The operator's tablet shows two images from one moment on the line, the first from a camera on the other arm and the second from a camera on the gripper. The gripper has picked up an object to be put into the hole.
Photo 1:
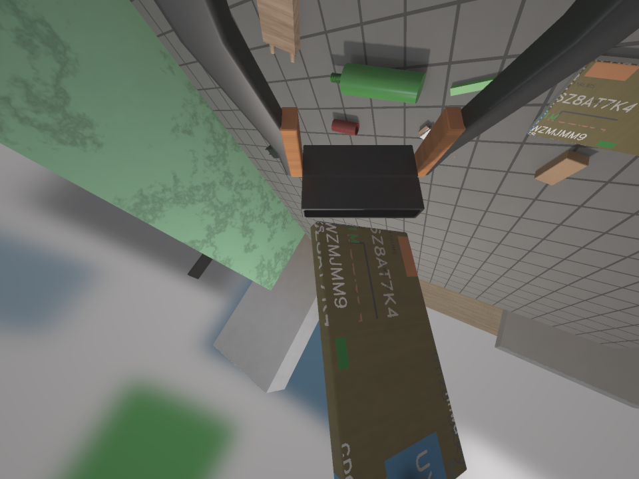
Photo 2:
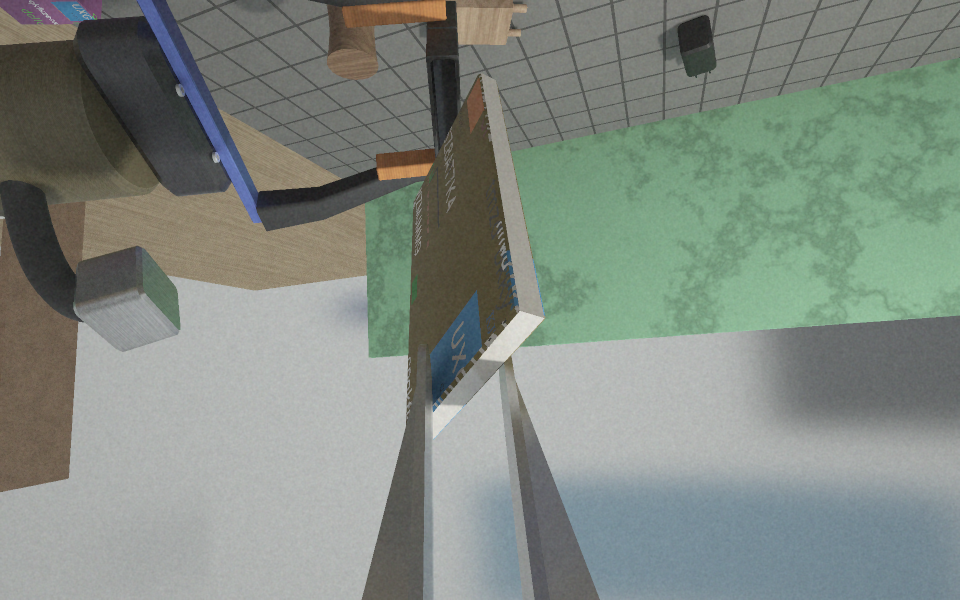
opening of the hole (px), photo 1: [361, 213]
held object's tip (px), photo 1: [363, 229]
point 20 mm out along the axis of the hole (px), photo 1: [363, 245]
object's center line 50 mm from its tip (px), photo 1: [379, 320]
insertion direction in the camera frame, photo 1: [0.00, -0.94, 0.35]
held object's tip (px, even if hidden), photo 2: [451, 147]
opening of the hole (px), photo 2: [447, 136]
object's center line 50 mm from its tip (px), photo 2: [455, 222]
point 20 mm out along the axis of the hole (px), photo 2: [448, 165]
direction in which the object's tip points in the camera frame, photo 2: [-0.07, -0.74, 0.67]
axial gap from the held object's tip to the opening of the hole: 9.3 mm
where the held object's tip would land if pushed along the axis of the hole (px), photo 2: [451, 134]
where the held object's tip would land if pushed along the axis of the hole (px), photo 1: [362, 215]
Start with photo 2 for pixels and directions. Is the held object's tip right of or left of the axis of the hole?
right
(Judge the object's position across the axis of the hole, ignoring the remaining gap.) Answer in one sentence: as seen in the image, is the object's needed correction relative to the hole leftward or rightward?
Its needed correction is leftward.
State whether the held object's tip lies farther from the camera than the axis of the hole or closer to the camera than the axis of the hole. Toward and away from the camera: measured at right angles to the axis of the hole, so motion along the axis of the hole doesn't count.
closer
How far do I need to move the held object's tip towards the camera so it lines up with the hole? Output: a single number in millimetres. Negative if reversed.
-1.0
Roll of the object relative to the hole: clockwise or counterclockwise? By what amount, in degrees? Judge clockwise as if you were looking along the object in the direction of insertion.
clockwise, 28°
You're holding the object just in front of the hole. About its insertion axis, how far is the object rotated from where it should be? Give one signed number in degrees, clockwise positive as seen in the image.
+28°
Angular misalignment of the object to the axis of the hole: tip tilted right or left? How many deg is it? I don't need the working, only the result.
left, 1°
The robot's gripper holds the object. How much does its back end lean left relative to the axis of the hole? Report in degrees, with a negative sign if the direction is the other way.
-1
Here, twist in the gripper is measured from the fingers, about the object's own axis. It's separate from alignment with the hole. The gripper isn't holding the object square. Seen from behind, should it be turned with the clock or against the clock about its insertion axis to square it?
It should be turned against the clock.
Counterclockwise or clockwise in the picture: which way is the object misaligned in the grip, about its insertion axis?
clockwise
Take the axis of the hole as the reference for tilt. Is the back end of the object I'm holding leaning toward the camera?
Yes.
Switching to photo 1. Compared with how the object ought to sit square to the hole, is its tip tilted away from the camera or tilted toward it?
Toward it
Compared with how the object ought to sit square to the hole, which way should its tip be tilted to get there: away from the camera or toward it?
Away from the camera
